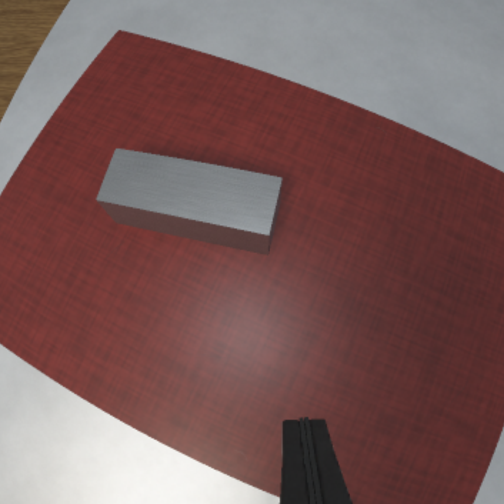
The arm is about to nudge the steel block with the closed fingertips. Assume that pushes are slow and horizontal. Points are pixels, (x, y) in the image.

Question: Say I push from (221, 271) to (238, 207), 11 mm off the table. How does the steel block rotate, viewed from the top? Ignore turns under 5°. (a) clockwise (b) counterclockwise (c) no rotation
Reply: b

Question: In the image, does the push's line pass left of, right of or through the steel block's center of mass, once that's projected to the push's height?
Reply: Right of it

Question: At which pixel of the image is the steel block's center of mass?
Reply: (191, 201)

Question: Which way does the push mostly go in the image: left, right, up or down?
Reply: up
